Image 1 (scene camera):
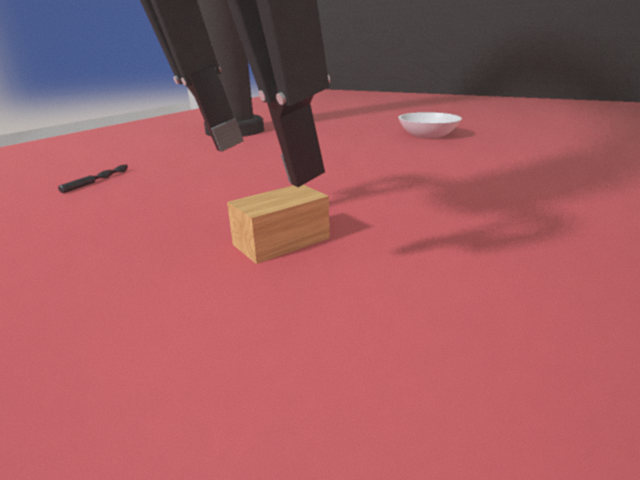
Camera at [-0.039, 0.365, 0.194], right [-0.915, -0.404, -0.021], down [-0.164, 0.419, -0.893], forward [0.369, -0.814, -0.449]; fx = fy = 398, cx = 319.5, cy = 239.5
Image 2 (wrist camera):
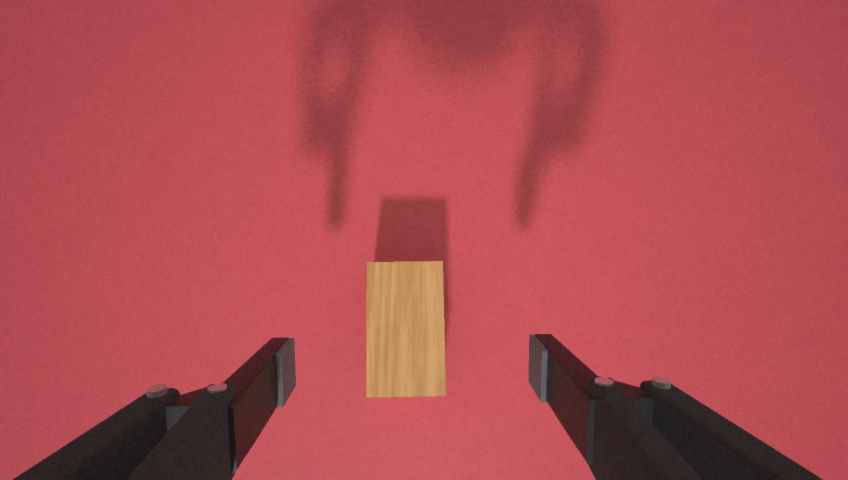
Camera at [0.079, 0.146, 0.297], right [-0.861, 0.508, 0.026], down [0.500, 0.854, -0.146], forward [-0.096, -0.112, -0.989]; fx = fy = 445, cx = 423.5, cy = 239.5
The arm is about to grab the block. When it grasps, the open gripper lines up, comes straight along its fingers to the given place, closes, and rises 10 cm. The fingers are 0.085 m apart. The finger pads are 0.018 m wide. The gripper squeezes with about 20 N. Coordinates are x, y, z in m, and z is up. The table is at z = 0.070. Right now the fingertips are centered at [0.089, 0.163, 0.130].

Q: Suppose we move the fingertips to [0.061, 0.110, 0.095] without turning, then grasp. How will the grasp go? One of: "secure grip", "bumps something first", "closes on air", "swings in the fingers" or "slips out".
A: closes on air

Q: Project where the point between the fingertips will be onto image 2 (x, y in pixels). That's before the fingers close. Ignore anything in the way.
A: [405, 217]
